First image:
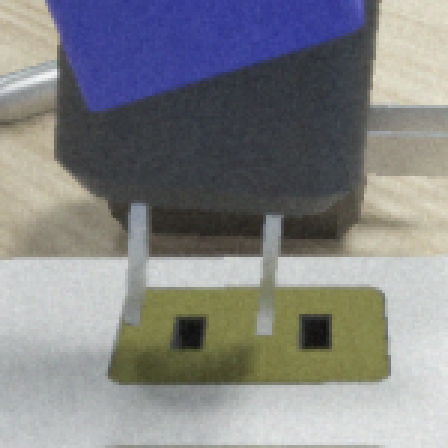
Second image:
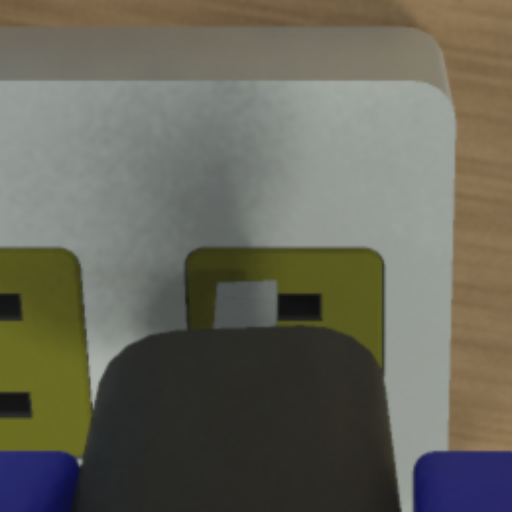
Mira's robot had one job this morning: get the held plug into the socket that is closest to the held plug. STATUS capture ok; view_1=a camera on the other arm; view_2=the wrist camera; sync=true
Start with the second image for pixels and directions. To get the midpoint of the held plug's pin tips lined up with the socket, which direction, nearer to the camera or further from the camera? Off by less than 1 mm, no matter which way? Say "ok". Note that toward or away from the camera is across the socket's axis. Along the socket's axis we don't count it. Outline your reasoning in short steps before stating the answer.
The second image: tip at [249, 334], socket at [286, 356]
The first image: tip at [199, 319], socket at [252, 332]
Let g be the gap along the axis, d the offset away from the second image's camera, and s the offset to the right in the second image
s ≈ -4.4 mm
In the second image it looks -1.9 mm out along the axis: 0.54 g + 0.84 d + 0.02 s = -1.9
In the first image it looks 1.4 mm out along the axis: 0.89 g - 0.09 d + 0.44 s = 1.4
Solving: g = 3.3 mm, d = -4.3 mm
Answer: Further
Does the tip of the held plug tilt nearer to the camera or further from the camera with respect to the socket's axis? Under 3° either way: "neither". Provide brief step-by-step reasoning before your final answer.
Tip at [249, 334]
20 mm back along its center line: [244, 468]
If it were straight, that would be at [228, 451]
The difference has a component of 15.6 px further from the camera
At about 9.11 px/mm, that's 15.6 / 9.11 = 1.7 mm
Its tail end leans asin(1.7 / 20) = 5° that way, so its tip points nearer to the camera
Answer: Nearer
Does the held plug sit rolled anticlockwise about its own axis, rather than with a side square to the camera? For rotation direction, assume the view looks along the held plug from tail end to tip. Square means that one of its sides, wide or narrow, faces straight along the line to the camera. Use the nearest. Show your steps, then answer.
Across its tip, its midline runs from [220, 335] to [278, 333]
Square to the camera, that would run from [220, 333] to [278, 334]
So it's rolled about 4° anticlockwise
Answer: Yes
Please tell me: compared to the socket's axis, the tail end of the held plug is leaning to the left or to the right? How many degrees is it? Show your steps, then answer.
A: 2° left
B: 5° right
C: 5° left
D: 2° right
Tip at [249, 334]
20 mm back along its center line: [244, 468]
If it were straight, that would be at [228, 451]
The difference has a component of 17.9 px to the right
At about 10.8 px/mm, that's 17.9 / 10.8 = 1.7 mm
Its tail end leans asin(1.7 / 20) = 5° that way, so its tip points to the left
Answer: B
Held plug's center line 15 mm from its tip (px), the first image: [210, 174]
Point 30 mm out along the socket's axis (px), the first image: [244, 46]
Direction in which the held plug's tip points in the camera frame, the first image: [-0.08, 0.93, 0.35]
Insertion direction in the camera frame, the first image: [0.02, 0.91, 0.42]
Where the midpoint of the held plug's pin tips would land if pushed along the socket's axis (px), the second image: [252, 318]
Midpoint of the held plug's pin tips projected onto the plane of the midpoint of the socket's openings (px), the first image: [201, 349]
